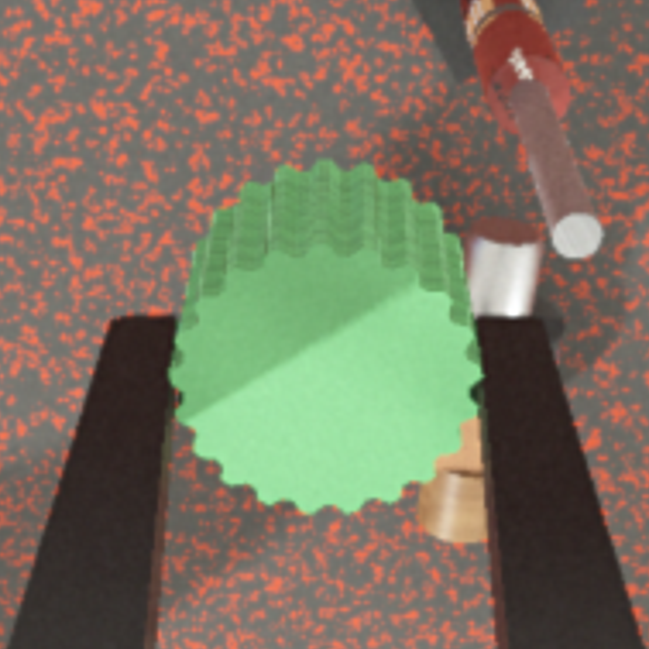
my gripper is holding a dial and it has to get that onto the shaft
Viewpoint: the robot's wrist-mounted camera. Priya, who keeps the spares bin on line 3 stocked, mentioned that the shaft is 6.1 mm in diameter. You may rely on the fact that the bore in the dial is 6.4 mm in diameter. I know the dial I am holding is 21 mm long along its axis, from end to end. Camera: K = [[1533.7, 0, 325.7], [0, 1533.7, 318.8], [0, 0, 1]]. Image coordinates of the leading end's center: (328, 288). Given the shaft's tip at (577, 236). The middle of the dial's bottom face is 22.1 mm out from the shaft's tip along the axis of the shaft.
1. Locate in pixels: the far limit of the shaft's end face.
(580, 257)

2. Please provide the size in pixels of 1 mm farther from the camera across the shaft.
7.3

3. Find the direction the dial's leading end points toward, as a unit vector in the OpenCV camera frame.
[0.02, -0.46, 0.89]

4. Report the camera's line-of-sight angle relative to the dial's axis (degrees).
27

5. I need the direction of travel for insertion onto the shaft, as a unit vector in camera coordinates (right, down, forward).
[0.00, -0.46, 0.89]

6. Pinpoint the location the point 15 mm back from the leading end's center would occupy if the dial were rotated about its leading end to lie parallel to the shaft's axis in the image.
(329, 354)

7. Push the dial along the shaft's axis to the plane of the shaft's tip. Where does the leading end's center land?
(328, 208)

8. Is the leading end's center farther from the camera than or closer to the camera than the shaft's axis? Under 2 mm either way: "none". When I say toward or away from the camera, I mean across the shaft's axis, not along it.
Closer

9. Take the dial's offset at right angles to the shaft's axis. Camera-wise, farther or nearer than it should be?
Nearer

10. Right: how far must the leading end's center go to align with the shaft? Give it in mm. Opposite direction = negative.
29.5
